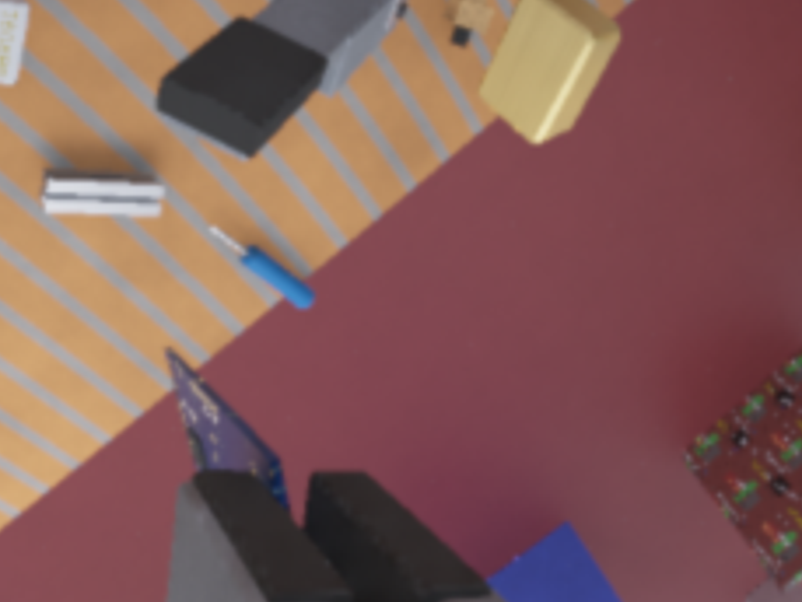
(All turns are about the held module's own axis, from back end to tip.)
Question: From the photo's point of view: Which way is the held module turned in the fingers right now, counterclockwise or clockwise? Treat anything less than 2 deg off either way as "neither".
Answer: counterclockwise
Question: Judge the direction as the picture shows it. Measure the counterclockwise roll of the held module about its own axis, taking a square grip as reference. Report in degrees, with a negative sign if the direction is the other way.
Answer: 18
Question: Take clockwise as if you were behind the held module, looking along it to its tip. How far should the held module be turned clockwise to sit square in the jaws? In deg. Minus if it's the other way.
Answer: 18
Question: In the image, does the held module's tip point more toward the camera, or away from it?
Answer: away
